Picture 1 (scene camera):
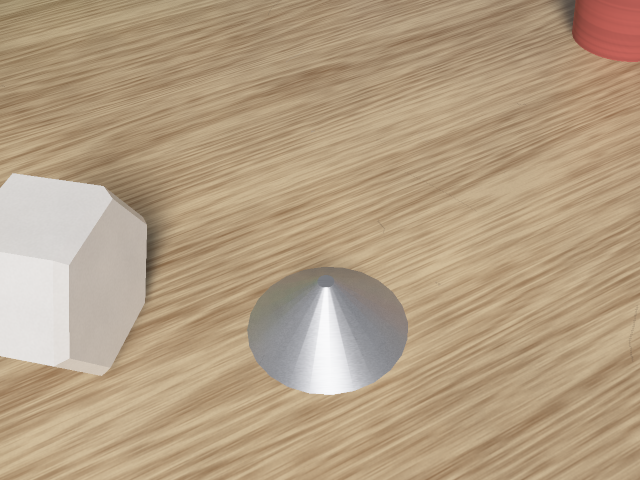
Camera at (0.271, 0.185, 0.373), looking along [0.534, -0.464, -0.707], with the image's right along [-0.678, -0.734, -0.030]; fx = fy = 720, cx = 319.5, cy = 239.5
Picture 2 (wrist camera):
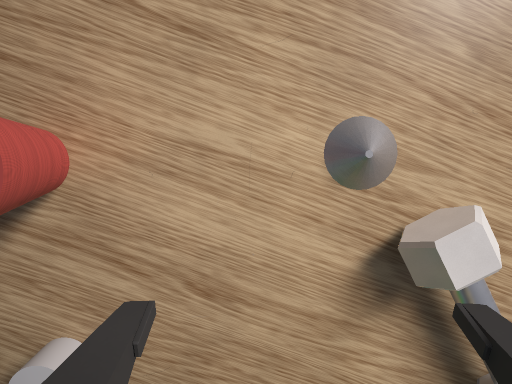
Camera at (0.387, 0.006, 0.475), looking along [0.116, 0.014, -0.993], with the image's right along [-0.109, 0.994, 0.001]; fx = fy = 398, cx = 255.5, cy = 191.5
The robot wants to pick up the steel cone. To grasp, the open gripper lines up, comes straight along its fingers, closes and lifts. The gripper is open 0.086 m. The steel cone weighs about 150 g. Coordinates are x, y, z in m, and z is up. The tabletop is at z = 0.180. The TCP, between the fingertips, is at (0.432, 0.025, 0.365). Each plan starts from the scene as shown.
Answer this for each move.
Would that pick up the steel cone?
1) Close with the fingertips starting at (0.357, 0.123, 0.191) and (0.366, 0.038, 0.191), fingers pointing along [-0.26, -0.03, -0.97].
No.
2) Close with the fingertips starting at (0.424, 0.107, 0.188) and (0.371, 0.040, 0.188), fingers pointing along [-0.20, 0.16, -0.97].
No.
